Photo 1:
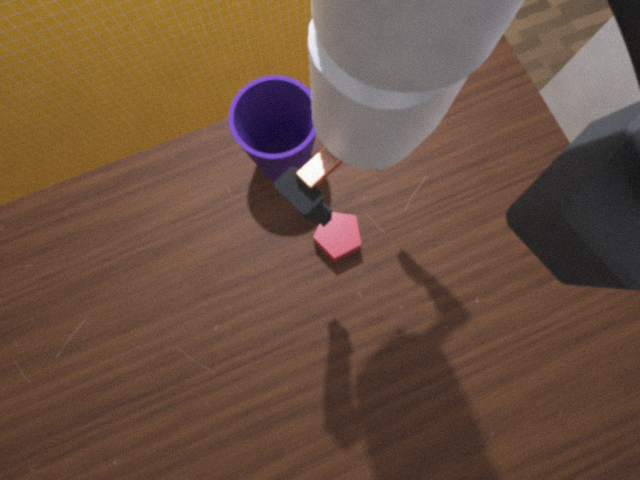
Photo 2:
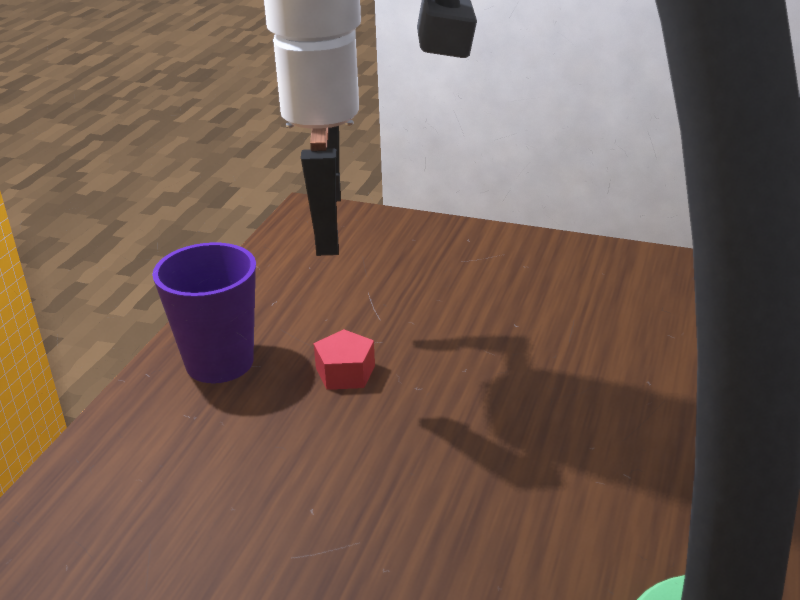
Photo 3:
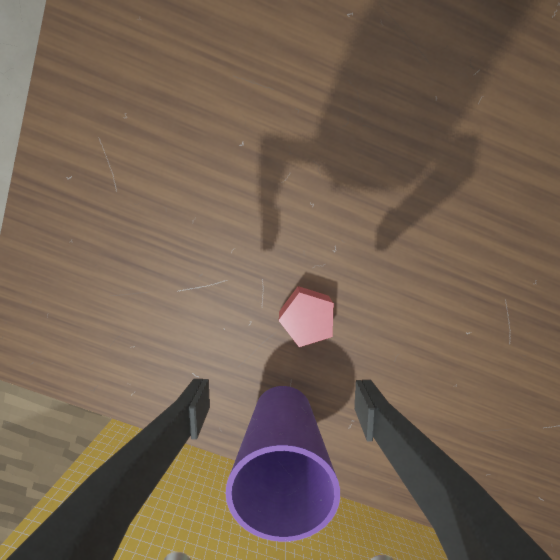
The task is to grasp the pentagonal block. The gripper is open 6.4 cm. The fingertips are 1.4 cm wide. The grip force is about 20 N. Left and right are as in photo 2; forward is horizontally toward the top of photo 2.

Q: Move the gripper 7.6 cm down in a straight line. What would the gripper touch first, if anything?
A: Nothing
